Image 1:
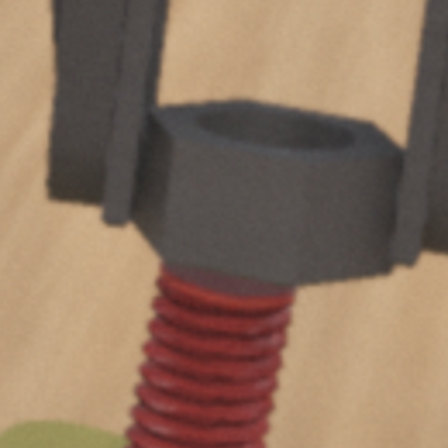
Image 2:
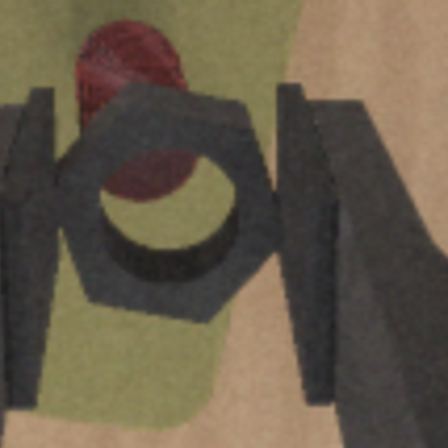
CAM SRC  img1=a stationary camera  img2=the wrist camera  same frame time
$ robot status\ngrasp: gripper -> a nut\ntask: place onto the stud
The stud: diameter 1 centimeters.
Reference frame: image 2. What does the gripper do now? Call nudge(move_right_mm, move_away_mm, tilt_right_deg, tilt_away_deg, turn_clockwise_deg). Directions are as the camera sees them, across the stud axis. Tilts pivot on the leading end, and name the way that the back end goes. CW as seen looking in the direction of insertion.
nudge(-1.4, -2.5, 3, 4, 0)

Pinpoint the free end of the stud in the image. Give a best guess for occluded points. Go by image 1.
(228, 273)

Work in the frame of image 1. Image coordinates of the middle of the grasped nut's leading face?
(260, 251)

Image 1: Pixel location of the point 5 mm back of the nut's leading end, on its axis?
(269, 180)

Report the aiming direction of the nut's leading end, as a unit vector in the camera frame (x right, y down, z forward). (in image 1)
[-0.10, 0.96, 0.25]

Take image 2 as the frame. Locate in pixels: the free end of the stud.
(142, 148)

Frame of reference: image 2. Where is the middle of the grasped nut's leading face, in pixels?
(167, 185)

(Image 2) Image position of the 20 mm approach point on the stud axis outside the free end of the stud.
(158, 239)

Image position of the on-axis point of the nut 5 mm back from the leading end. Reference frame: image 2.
(167, 203)

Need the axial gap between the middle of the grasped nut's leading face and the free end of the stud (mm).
2.6

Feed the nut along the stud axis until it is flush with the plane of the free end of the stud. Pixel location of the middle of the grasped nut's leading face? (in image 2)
(165, 174)

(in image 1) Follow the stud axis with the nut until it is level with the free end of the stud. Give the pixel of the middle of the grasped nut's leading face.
(252, 288)
